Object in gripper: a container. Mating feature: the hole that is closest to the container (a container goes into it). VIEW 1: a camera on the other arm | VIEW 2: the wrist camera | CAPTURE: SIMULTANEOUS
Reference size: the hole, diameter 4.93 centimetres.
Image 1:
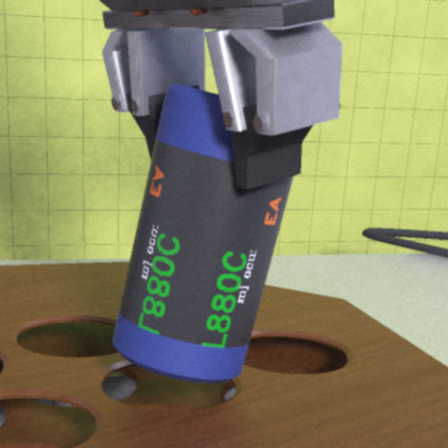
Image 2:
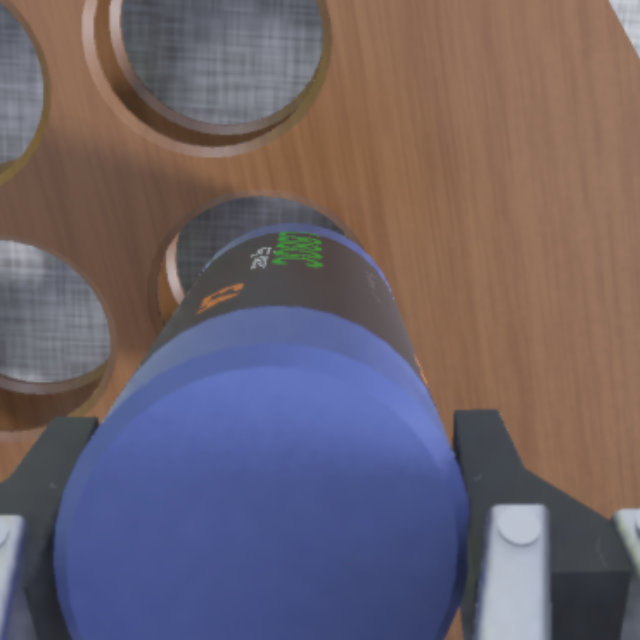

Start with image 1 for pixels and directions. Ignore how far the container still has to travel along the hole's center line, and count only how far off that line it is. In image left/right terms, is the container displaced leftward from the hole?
No
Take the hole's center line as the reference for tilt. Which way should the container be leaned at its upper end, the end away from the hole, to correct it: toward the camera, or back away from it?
Toward the camera
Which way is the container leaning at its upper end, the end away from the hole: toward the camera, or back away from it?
Back away from it
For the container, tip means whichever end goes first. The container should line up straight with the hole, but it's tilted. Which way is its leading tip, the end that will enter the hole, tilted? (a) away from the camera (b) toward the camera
b
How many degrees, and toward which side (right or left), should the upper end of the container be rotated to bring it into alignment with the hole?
11° to the left
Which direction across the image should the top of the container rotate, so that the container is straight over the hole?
Left
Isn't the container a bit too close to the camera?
Yes
